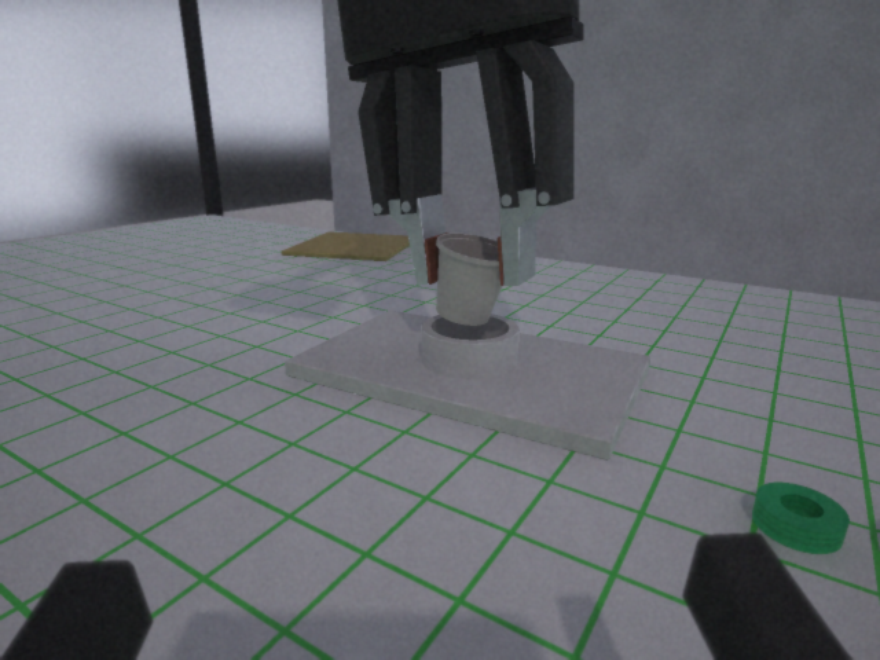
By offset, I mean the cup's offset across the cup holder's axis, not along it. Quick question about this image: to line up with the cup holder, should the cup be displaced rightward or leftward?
It should be displaced rightward.

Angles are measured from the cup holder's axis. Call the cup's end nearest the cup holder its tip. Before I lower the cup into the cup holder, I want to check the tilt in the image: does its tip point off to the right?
No

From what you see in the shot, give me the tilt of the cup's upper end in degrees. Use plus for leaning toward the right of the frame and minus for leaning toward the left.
10.7°

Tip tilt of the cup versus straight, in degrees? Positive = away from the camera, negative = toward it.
+5.4°

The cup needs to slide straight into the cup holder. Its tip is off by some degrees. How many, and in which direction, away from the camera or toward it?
5.4 degrees, away from the camera.

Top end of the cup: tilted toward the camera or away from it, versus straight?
Toward
